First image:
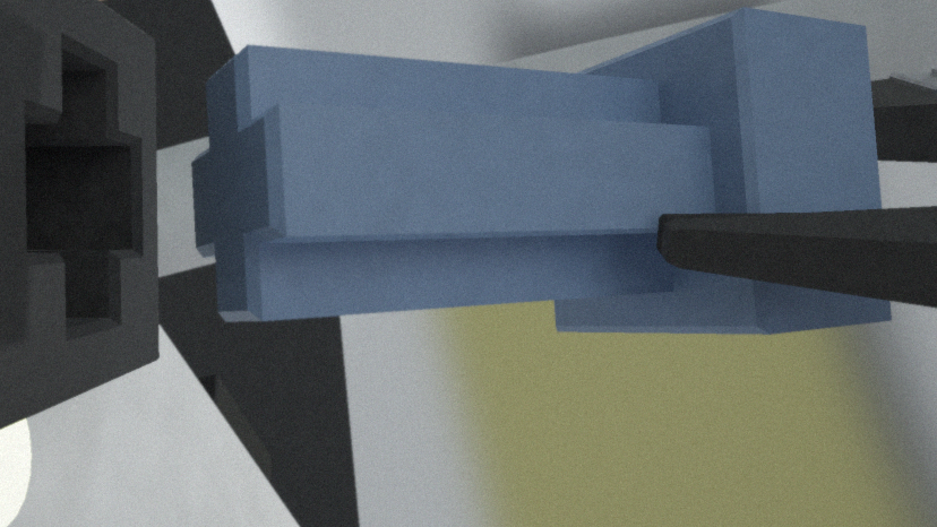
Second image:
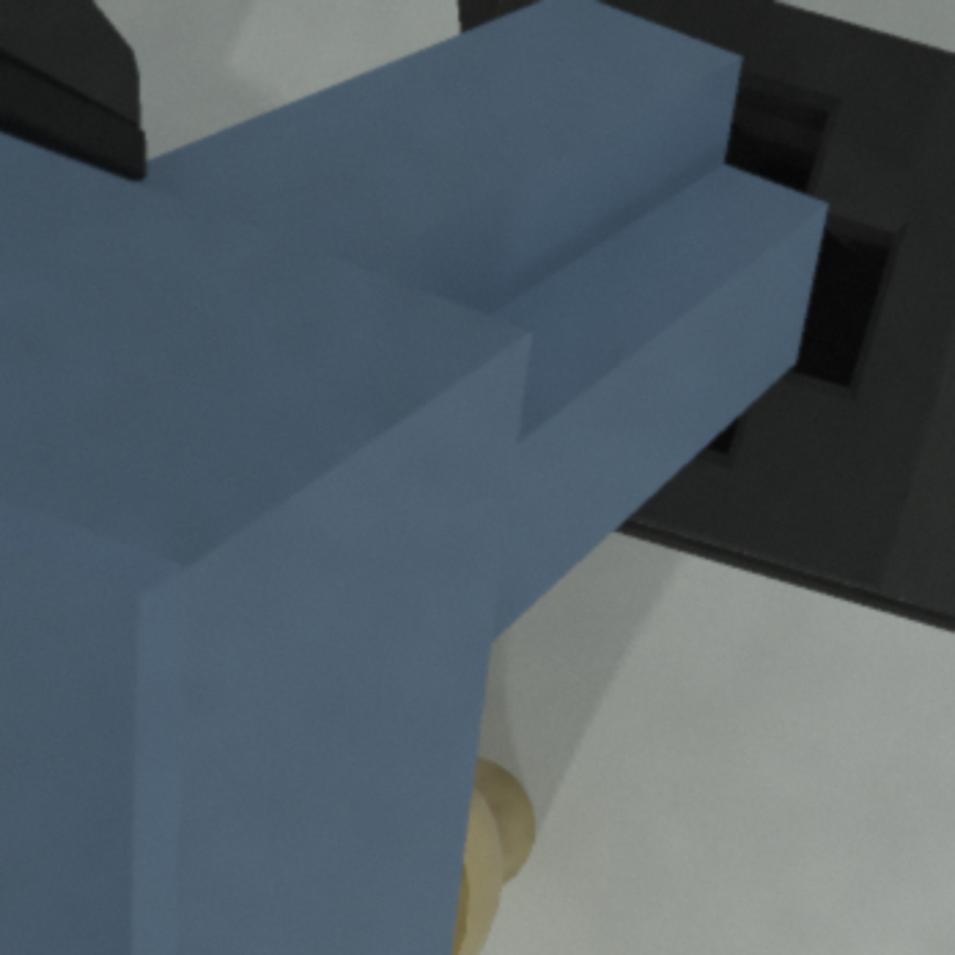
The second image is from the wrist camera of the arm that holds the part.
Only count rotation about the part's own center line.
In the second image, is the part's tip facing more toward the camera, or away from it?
away
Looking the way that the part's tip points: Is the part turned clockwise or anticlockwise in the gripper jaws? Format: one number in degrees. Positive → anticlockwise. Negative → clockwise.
-26
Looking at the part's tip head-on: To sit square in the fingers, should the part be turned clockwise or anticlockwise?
clockwise
